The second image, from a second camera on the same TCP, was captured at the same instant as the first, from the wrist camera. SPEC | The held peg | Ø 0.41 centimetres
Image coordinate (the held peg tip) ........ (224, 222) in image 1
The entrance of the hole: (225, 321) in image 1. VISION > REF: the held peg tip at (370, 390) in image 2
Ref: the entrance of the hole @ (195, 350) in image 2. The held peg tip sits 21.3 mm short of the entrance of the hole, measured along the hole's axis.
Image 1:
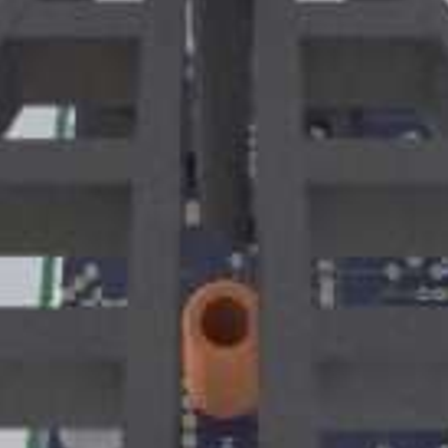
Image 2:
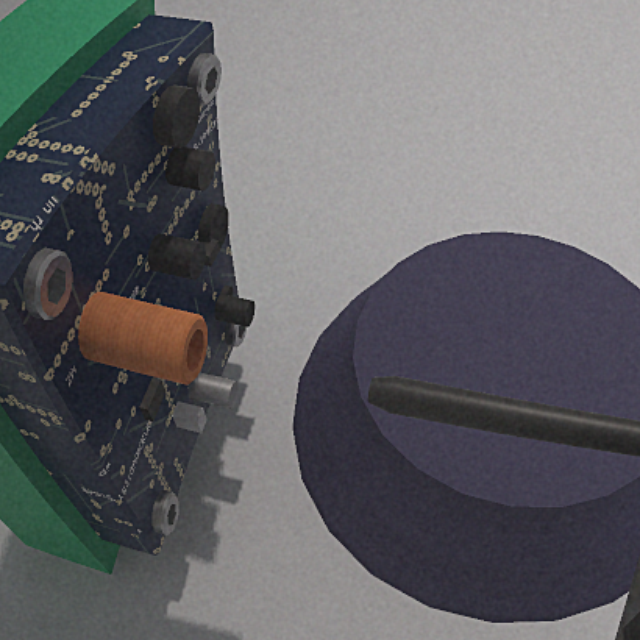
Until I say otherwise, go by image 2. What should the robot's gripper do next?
It's lined up and straight, so slide it straight in.
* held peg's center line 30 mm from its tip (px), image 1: (220, 15)
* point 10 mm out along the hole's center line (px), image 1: (225, 277)
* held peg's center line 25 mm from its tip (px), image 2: (594, 431)
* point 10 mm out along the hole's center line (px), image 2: (274, 368)
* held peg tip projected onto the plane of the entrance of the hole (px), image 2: (194, 350)
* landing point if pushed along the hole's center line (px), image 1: (223, 324)
